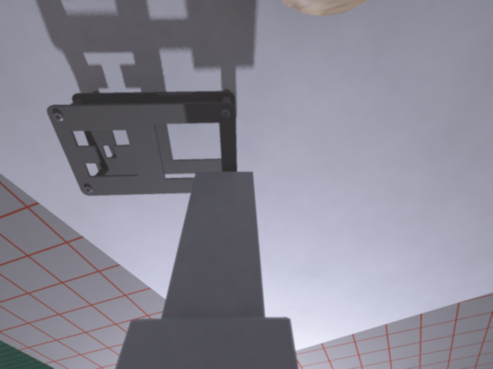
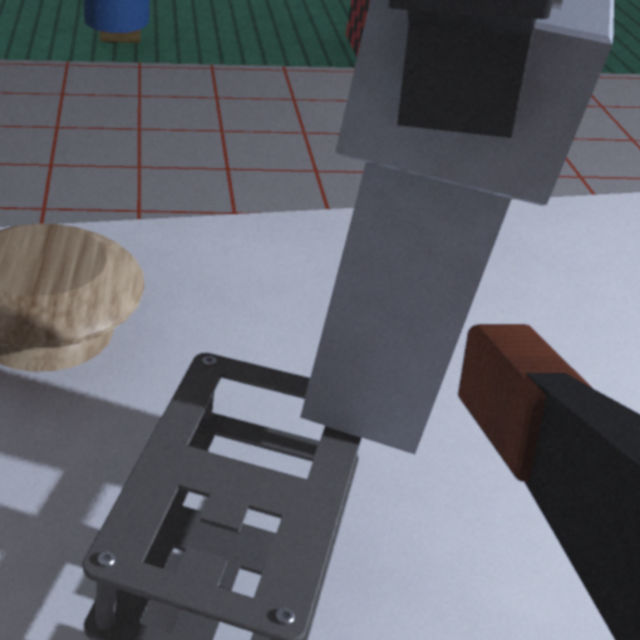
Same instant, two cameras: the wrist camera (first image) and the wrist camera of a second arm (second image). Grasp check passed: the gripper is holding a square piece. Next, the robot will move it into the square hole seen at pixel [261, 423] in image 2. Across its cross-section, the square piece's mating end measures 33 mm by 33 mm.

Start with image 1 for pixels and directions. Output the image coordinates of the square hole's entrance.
[190, 153]

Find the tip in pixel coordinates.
[225, 193]

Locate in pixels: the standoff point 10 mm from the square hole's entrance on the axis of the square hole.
[187, 161]

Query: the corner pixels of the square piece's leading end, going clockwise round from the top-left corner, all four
[195, 171], [253, 171], [251, 213], [200, 213]

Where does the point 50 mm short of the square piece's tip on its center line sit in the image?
[221, 262]

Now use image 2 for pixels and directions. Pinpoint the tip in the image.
[367, 399]

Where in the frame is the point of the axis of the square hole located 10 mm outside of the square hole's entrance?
[265, 396]

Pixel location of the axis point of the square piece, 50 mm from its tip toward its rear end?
[412, 259]

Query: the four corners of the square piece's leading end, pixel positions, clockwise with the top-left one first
[325, 350], [432, 383], [415, 454], [299, 417]

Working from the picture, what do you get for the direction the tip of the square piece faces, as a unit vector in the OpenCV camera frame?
[-0.07, 0.77, 0.64]

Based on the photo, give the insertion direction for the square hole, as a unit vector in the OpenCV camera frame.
[-0.02, 0.80, 0.61]

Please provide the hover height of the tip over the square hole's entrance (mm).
2.8 mm

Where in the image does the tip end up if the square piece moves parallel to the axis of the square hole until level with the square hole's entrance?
[366, 407]

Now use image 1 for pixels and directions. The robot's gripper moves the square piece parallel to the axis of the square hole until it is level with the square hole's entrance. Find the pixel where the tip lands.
[225, 191]

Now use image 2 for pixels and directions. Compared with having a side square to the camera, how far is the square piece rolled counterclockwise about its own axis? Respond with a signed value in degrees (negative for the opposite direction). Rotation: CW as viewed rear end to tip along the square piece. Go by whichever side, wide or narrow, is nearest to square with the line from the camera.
0.0

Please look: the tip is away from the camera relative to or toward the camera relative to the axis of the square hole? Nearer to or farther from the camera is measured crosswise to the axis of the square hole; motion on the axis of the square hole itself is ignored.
away

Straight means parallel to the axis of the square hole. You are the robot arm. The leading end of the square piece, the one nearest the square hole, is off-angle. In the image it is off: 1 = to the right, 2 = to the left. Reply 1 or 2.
2

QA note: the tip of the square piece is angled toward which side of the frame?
Left

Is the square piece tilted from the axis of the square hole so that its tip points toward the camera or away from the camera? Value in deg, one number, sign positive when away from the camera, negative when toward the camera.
1.7

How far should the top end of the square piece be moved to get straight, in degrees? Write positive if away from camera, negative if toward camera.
+1.7°

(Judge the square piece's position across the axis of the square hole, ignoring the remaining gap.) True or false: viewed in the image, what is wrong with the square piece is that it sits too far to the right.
True

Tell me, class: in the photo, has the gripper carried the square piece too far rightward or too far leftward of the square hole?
It has carried it too far rightward.

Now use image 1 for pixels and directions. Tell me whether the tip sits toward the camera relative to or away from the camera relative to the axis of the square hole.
away

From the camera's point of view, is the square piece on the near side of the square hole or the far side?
The far side.
